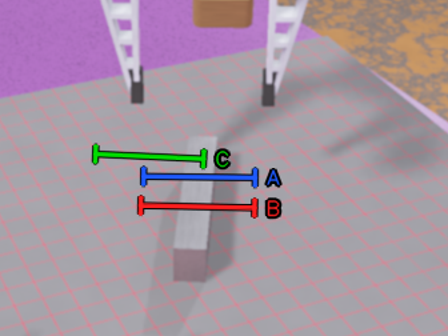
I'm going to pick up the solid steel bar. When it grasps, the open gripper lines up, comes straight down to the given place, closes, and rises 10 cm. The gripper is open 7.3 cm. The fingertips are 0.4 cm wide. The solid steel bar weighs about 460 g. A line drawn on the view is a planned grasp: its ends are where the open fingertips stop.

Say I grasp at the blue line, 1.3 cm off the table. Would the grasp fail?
No.
